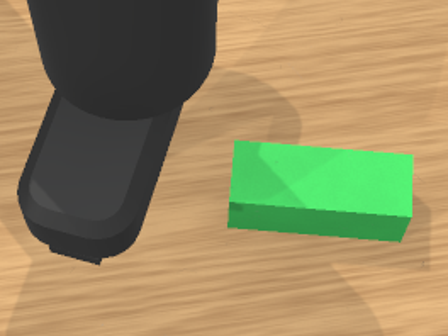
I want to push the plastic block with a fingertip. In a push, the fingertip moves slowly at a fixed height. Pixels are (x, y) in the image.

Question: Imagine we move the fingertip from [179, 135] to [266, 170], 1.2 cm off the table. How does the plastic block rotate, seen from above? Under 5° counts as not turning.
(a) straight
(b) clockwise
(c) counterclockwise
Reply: a
